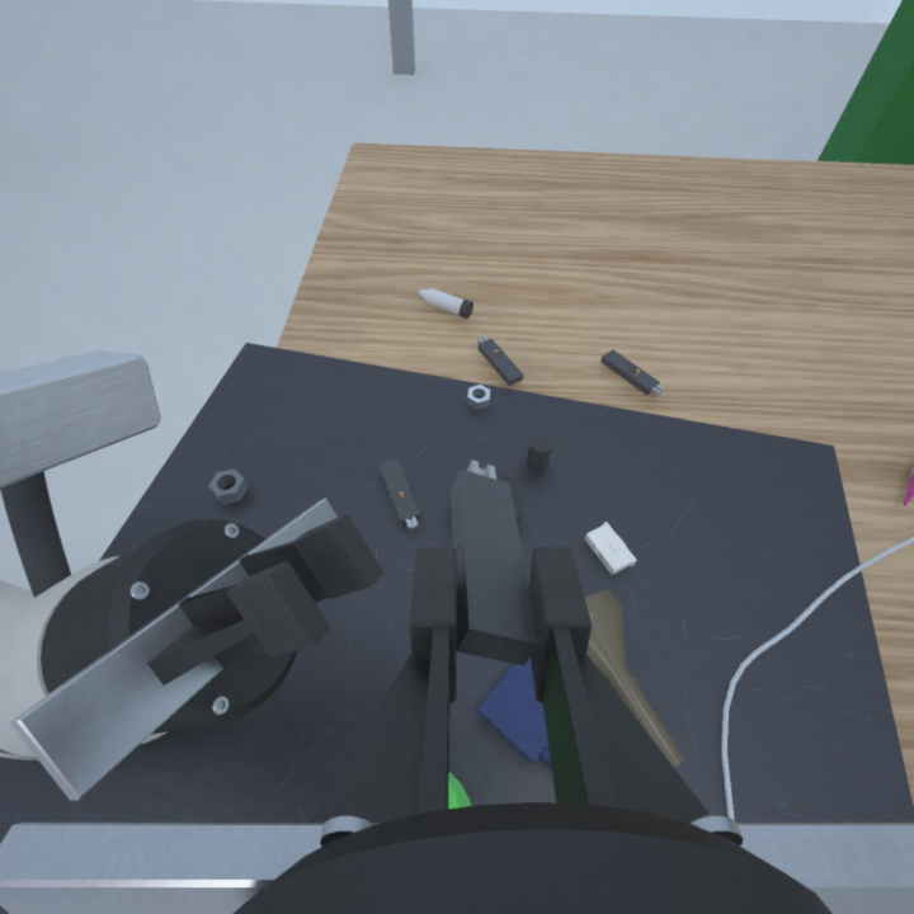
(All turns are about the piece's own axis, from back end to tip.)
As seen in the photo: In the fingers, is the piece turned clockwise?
Yes
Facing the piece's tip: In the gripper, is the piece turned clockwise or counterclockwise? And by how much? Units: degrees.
Counterclockwise, 20.0°
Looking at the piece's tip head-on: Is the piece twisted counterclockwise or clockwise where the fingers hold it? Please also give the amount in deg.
Counterclockwise, 20.0°
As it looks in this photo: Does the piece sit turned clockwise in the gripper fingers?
Yes
